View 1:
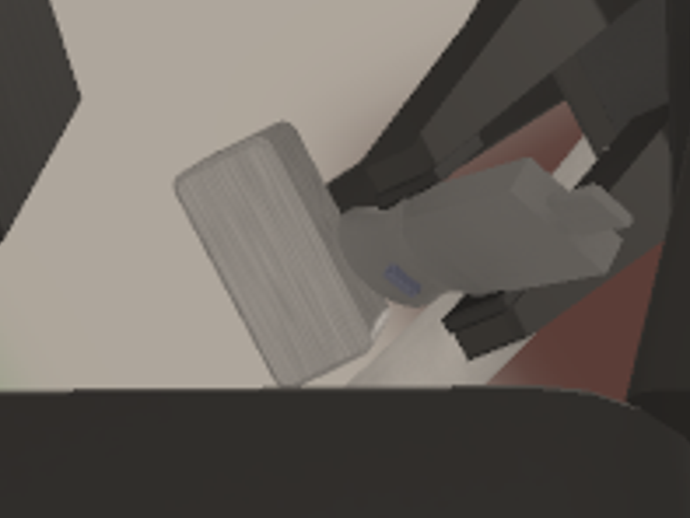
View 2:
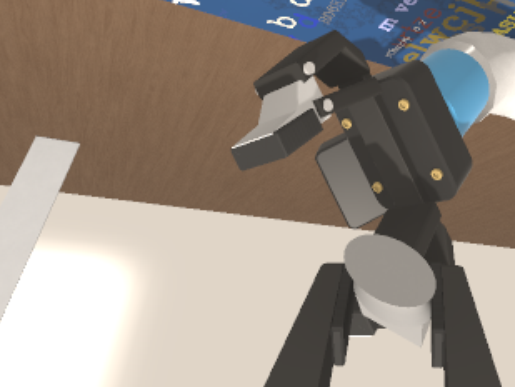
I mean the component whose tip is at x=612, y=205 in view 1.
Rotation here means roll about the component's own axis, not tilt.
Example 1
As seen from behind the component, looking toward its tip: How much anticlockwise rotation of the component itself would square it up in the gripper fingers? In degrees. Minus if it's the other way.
24
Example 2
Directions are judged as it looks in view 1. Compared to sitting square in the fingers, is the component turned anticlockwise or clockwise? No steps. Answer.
anticlockwise
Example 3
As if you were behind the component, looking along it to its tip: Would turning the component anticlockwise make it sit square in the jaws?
yes
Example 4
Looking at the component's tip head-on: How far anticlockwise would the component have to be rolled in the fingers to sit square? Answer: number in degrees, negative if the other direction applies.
-24
